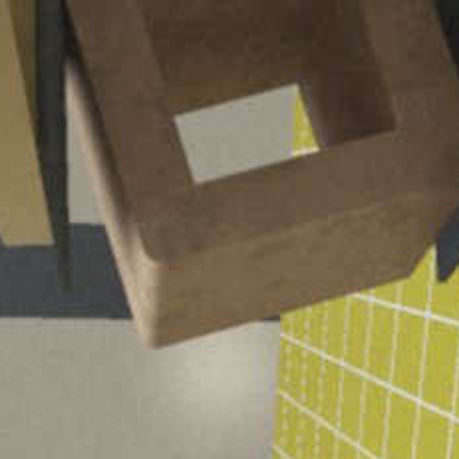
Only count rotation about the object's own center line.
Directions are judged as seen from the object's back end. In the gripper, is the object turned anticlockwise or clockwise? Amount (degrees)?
anticlockwise, 14.8°
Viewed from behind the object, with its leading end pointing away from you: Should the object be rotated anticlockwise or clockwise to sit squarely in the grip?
clockwise
